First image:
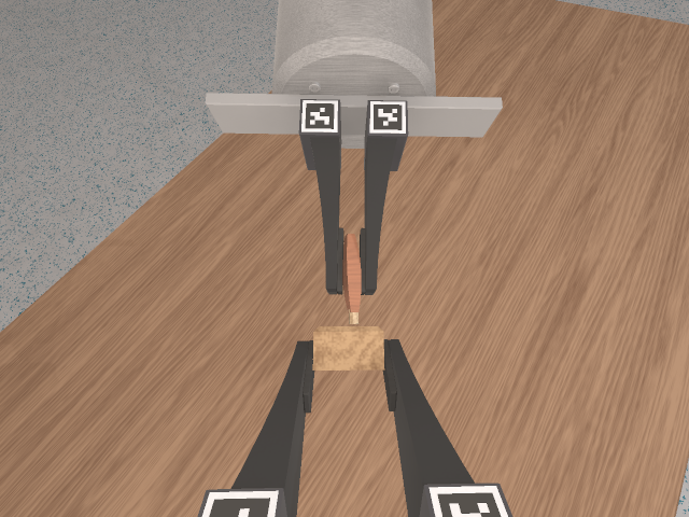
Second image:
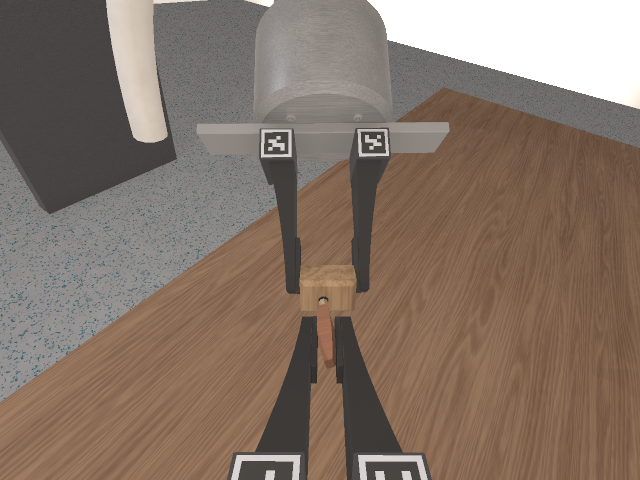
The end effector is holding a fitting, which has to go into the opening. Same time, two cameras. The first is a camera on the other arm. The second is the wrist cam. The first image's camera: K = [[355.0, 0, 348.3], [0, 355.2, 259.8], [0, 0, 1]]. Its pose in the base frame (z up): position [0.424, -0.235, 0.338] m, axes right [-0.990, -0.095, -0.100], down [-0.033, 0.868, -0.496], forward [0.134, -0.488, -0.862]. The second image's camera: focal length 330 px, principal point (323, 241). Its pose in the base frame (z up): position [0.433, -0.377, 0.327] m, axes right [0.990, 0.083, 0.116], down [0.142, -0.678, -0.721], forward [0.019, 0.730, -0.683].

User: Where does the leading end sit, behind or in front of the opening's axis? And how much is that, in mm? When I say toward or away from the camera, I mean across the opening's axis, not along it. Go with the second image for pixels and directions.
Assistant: behind, 0.1 mm

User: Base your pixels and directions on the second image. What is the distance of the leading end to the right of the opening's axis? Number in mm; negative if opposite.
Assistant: -0.1

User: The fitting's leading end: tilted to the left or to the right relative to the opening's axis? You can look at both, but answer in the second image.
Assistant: left

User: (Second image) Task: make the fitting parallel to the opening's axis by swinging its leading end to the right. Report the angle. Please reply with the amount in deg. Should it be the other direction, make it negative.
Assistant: 2
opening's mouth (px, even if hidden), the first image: (353, 327)
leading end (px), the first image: (353, 324)
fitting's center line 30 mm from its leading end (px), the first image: (350, 252)
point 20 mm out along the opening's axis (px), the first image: (353, 278)
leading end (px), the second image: (323, 301)
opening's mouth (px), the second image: (323, 300)
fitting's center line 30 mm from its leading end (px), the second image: (327, 348)
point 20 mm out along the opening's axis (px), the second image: (324, 329)
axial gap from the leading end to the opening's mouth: 1.2 mm
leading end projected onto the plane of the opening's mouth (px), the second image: (323, 300)
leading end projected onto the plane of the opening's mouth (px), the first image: (353, 327)
